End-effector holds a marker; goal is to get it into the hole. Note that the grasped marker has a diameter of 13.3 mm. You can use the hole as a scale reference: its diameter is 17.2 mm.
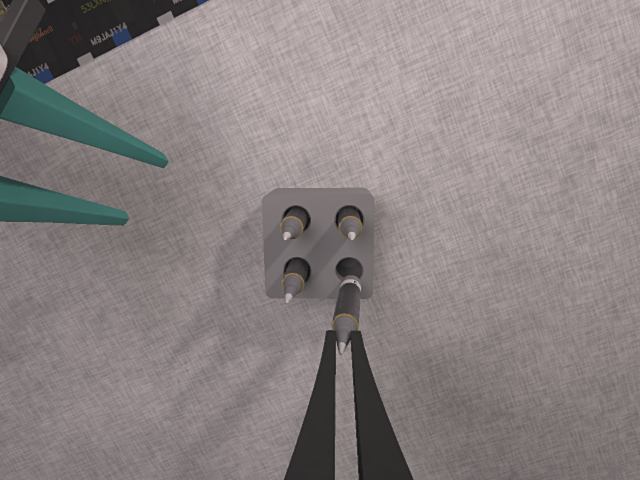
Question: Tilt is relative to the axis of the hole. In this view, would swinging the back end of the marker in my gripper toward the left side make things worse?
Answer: Yes
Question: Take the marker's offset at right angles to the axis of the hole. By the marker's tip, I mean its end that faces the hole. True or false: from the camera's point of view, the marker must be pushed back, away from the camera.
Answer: False
